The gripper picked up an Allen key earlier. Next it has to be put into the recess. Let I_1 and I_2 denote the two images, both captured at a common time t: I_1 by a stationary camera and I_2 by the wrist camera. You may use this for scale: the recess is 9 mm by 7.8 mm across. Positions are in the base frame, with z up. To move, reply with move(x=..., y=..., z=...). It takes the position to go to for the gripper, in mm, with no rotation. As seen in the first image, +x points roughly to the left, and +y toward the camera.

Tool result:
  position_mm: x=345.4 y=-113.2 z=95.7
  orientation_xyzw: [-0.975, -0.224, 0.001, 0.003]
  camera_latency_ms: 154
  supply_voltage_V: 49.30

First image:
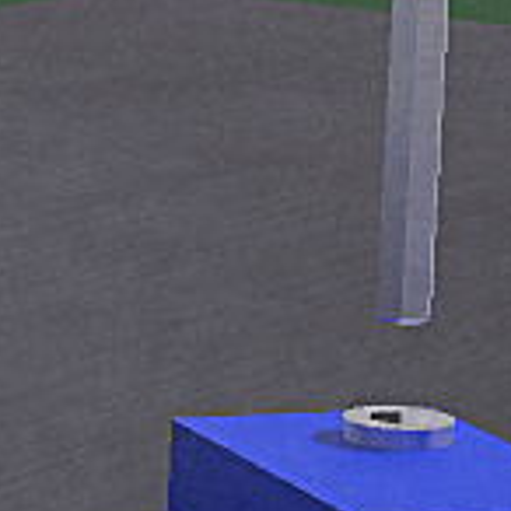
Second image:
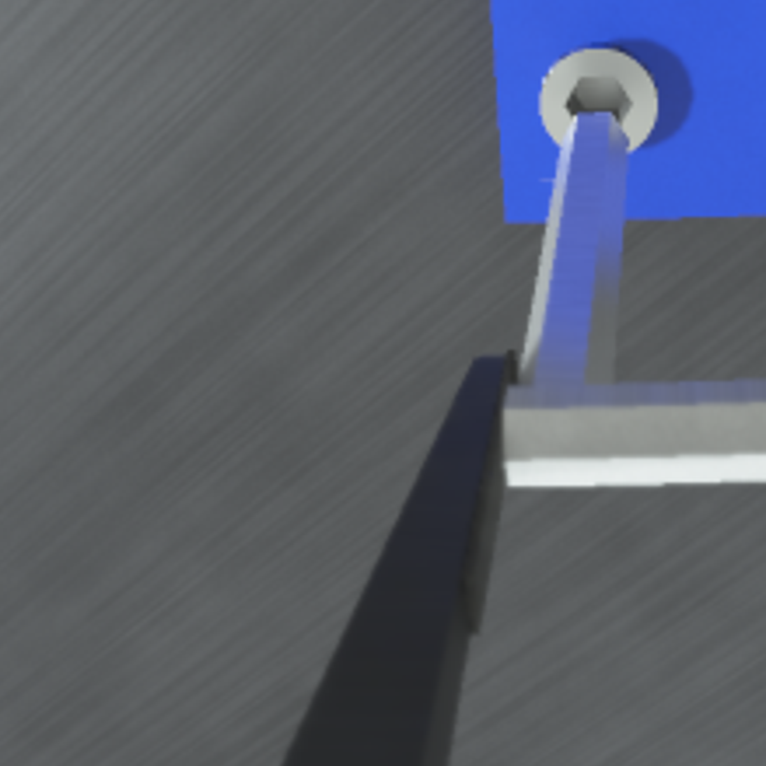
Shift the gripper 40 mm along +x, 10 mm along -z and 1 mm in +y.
move(x=385.4, y=-112.2, z=85.7)
